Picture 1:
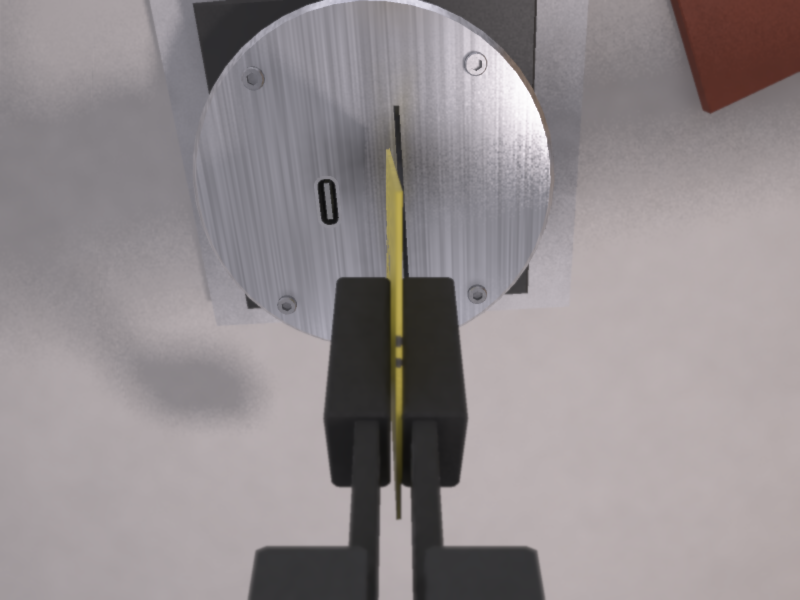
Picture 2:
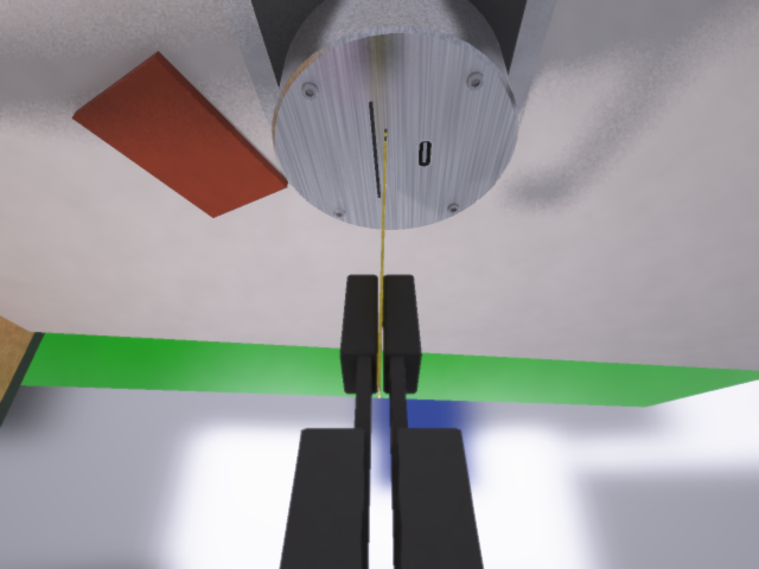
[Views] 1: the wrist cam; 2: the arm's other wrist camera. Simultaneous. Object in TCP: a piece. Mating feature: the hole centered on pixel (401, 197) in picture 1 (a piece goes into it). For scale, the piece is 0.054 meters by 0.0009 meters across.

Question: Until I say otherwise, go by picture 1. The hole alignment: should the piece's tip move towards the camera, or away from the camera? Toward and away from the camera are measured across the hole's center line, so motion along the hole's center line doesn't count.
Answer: Towards
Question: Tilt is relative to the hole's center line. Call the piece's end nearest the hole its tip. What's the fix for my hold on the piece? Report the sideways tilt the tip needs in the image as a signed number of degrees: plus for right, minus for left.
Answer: 2°
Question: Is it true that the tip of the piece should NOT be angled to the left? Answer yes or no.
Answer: yes
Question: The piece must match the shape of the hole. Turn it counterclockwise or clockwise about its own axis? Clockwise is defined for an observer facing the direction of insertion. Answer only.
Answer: Counterclockwise
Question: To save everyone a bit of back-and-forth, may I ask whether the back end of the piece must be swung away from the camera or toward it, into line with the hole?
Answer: Away
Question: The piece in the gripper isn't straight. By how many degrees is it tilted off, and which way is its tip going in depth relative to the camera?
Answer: 9°, tip away from the camera
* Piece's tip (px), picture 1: (388, 246)
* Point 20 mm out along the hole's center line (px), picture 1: (402, 219)
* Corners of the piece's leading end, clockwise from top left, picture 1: (385, 153), (389, 153), (389, 331), (386, 332)
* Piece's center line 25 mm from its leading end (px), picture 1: (390, 268)
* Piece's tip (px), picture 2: (384, 177)
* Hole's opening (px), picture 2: (375, 156)
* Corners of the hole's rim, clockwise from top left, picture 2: (368, 103), (372, 103), (380, 196), (377, 196)
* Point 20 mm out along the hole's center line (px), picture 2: (375, 189)
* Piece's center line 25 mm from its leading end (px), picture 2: (383, 230)
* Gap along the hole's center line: 20.7 mm
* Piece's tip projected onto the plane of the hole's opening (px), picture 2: (384, 142)
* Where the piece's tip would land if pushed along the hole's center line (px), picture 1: (388, 221)
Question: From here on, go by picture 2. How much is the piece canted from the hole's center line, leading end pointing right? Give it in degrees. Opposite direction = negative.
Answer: +2
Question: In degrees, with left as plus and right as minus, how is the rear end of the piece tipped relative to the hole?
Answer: +2°
